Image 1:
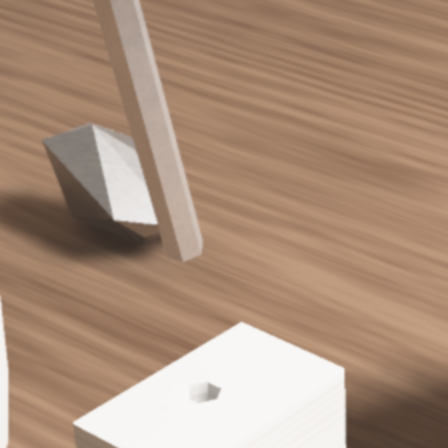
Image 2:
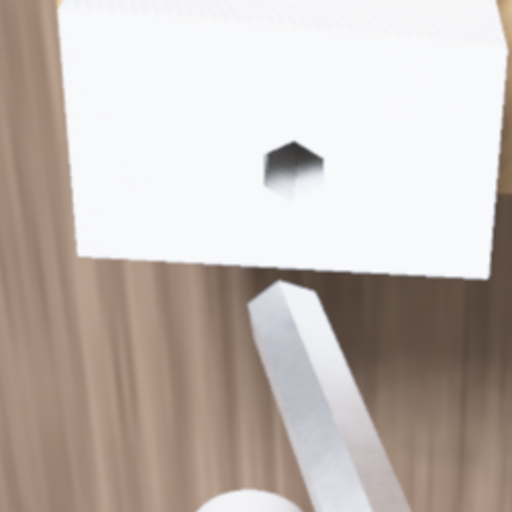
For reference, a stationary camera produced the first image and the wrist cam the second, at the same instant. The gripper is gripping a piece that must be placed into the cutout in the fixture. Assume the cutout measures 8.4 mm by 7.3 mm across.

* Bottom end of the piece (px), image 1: x=184, y=249
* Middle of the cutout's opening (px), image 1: x=202, y=392
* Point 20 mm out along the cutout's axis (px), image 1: x=196, y=311
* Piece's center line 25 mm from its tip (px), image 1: x=156, y=146
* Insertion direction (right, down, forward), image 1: [-0.04, 0.82, 0.58]
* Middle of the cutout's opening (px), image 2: x=294, y=172
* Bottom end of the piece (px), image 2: x=284, y=315
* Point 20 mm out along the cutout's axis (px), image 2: x=287, y=242
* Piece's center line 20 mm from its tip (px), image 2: x=322, y=412
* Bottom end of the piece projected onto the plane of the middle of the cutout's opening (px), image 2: x=296, y=185
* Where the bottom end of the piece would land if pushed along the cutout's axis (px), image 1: x=196, y=390
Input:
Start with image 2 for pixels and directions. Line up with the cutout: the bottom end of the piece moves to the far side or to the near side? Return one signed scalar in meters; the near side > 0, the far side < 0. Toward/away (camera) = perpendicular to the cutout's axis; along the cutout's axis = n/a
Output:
+0.0016
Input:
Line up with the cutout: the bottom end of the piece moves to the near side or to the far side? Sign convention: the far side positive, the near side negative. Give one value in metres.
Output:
-0.0016
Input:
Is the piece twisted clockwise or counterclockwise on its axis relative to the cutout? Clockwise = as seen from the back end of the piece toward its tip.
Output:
Counterclockwise
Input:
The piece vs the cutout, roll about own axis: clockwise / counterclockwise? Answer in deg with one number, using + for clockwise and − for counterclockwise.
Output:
-8
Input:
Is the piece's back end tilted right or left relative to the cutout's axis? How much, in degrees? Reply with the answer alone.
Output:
12° right
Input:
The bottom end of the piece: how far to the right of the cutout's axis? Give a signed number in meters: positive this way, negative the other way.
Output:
+0.0004
